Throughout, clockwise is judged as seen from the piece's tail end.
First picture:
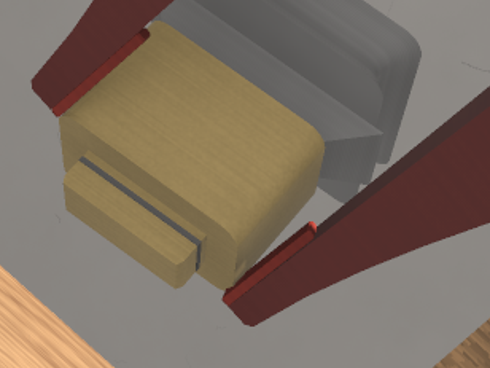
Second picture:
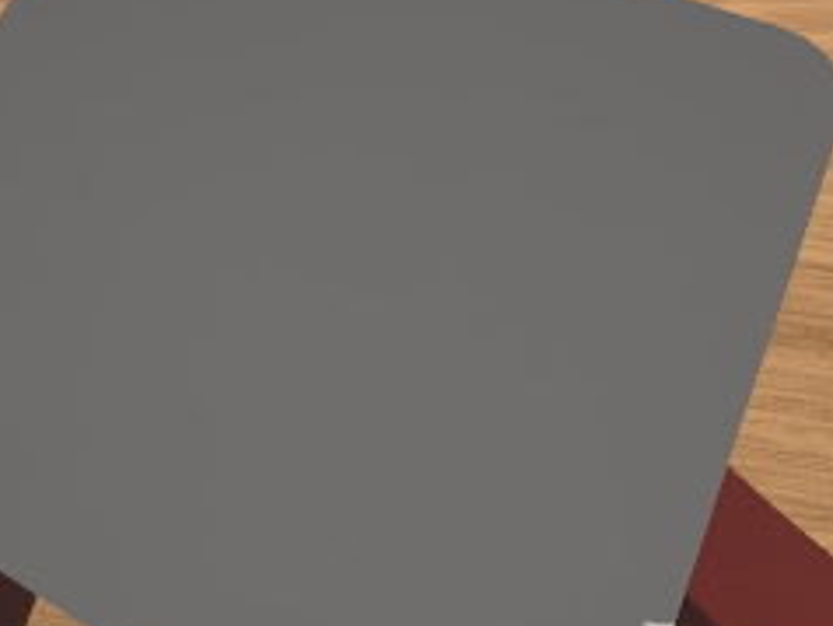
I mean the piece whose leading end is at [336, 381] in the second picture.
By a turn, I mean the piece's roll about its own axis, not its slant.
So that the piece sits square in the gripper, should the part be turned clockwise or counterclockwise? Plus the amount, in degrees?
25° counterclockwise
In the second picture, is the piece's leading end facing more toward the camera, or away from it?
away
